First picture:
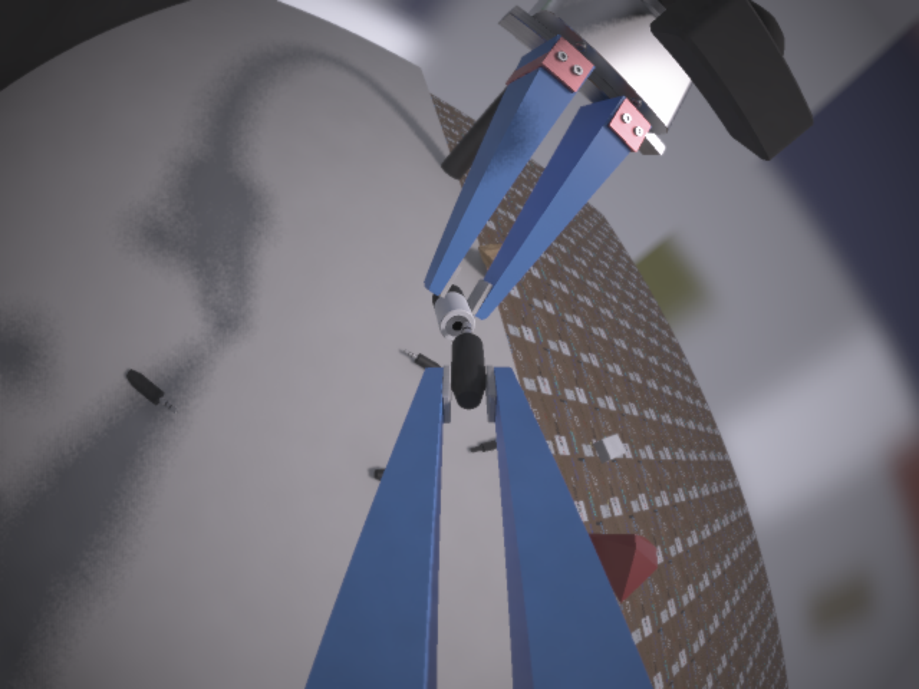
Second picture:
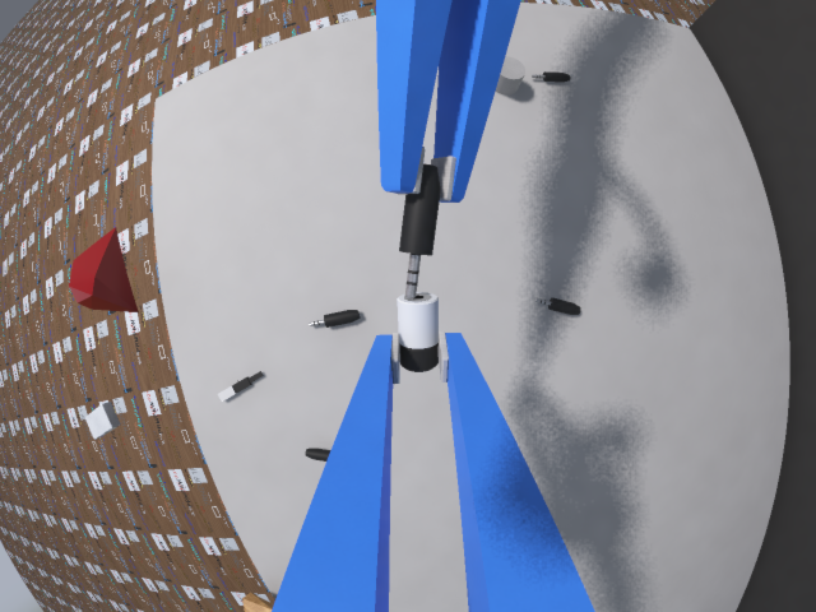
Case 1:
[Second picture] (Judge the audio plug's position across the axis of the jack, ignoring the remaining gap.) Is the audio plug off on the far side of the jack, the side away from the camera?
No

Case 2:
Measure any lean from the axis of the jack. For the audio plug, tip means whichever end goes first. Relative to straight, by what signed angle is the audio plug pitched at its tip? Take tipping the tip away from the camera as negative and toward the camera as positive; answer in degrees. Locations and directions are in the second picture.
+6°

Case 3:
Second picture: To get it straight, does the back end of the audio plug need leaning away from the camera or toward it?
Toward the camera

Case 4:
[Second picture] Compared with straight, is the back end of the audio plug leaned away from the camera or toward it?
Away from the camera

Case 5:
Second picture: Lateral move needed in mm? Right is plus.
2.4 mm

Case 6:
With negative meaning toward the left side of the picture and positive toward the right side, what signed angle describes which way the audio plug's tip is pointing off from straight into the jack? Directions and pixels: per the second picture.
-9°

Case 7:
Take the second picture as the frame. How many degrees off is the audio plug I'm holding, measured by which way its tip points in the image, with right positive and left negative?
-9°

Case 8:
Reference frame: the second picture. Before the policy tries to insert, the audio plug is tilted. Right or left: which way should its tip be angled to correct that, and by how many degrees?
Right, 9 degrees
